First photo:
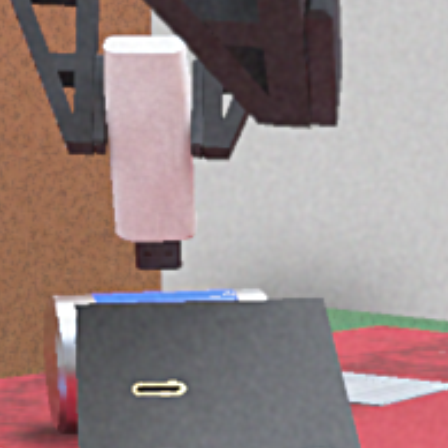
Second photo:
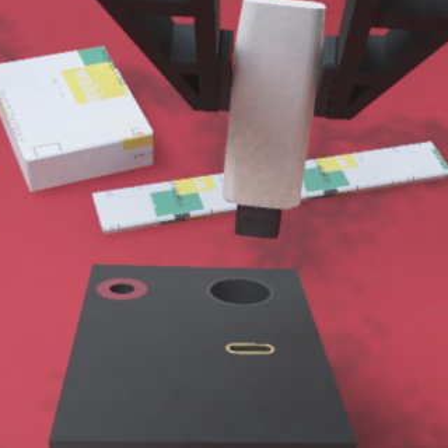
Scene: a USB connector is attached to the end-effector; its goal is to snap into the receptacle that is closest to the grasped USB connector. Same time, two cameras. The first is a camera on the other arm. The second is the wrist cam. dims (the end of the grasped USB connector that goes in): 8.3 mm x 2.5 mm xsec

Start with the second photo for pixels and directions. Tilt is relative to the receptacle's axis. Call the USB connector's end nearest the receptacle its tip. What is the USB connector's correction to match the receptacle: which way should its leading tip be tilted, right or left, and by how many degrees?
Right, 2 degrees
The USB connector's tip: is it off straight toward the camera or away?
Away, by 3°.
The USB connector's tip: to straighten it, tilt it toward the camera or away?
Toward, by 3°.
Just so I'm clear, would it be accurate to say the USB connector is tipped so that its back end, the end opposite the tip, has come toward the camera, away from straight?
Yes
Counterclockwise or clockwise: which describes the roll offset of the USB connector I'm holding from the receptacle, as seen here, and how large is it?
Clockwise, 6°.
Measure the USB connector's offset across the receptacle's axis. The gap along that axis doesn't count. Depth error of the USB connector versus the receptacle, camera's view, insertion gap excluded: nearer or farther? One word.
nearer
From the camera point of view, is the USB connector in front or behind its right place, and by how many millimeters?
In front, 2 mm
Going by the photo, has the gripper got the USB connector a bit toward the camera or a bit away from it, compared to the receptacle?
A bit toward the camera, 2 mm.
